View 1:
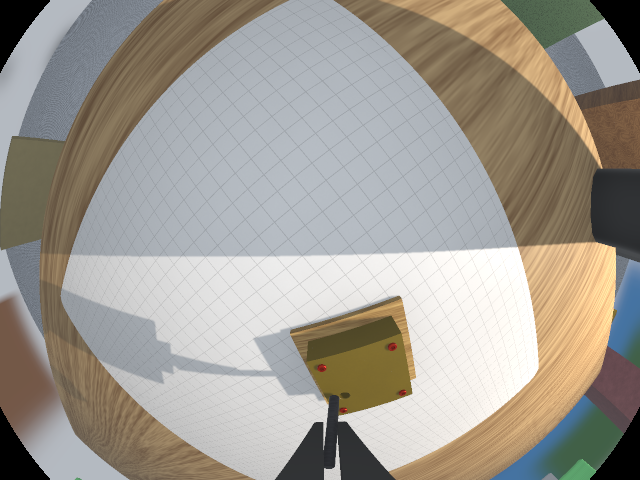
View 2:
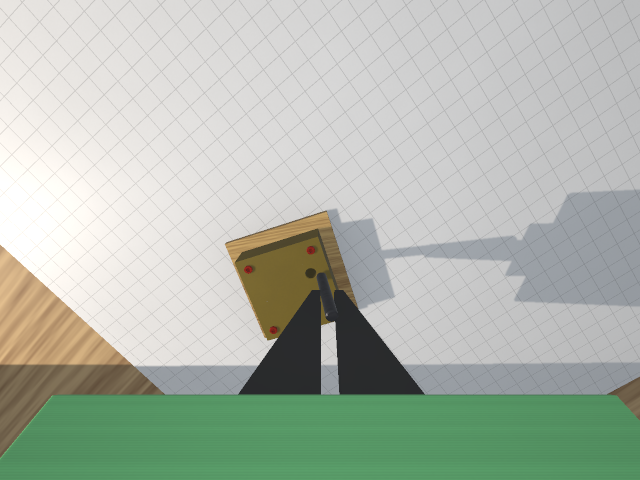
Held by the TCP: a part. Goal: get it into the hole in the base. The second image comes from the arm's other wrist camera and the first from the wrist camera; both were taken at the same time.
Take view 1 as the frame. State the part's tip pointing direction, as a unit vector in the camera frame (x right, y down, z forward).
[0.10, -0.19, 0.98]
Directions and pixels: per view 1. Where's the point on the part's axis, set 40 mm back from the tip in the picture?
(328, 465)
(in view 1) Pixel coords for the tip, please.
(334, 397)
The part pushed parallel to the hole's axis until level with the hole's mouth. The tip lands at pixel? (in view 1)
(334, 395)
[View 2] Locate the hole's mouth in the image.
(311, 273)
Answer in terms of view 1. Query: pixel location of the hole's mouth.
(344, 395)
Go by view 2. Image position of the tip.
(321, 276)
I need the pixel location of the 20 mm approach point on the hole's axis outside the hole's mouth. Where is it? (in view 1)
(347, 426)
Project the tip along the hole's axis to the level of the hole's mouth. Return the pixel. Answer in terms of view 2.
(321, 275)
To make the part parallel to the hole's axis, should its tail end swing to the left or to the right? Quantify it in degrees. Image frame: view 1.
right, 5.7 degrees
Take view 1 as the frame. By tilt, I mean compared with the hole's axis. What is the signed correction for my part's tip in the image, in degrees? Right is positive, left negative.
-5.7°
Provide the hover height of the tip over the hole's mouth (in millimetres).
1.4 mm
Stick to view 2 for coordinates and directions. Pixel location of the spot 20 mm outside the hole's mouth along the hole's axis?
(309, 290)
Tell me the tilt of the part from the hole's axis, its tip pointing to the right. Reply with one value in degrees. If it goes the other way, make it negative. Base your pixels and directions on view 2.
-5.7
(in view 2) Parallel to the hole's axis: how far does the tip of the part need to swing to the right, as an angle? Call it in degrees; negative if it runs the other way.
5.7
